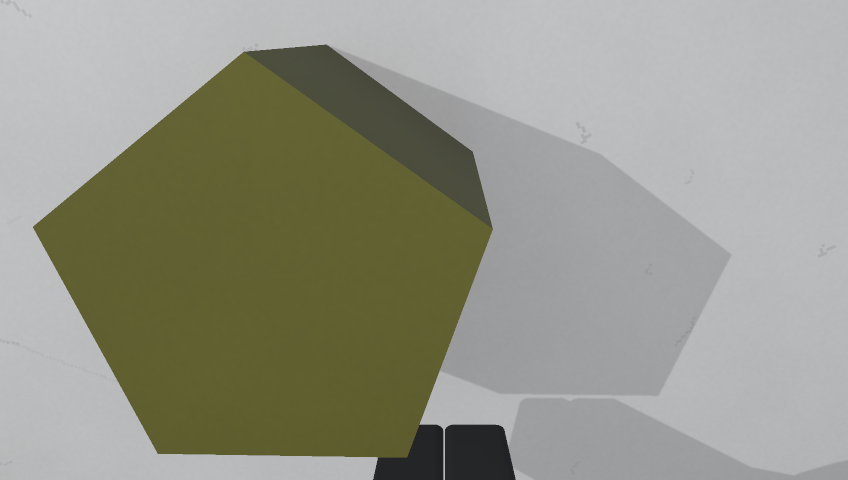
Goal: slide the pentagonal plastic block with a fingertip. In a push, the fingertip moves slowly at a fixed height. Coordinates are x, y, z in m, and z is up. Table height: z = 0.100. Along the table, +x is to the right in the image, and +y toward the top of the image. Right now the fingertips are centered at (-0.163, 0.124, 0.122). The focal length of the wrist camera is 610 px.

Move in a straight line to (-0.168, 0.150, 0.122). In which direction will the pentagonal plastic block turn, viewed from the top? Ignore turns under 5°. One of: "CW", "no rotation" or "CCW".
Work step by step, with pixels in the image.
The push goes from (444, 463) to (412, 308).
In the image, it goes mostly up.
The center of mass is at (308, 234).
The push's line passes right of the center of mass.
Pushing up, right of the center of mass, turns it counterclockwise.
Answer: CCW
